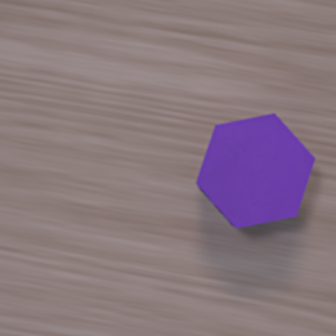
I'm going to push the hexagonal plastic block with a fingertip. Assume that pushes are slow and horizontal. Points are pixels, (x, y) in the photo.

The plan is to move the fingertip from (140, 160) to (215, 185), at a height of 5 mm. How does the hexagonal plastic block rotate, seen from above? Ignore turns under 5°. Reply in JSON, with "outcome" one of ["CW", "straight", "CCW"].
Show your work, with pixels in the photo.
In the photo, it goes mostly right.
The center of mass is at (252, 174).
The push's line passes below the center of mass.
Pushing right, below the center of mass, turns it counterclockwise.
Answer: {"outcome": "CCW"}
